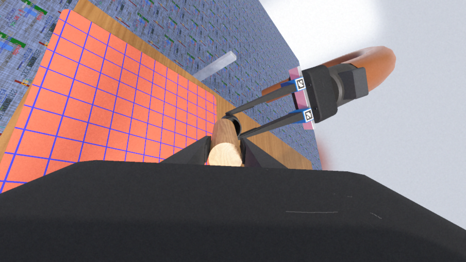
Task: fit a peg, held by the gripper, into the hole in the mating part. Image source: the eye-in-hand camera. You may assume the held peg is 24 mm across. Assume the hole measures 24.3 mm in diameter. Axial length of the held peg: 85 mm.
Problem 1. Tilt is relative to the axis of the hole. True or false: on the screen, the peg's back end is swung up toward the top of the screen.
False
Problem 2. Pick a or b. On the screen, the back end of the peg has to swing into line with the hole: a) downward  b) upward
b
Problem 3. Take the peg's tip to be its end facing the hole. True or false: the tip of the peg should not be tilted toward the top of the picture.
True
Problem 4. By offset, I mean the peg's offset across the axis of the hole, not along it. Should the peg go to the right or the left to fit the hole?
It should go to the right.
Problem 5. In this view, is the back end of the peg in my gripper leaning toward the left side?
No
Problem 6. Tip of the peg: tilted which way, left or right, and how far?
1.7° to the left
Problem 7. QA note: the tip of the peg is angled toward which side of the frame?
Left
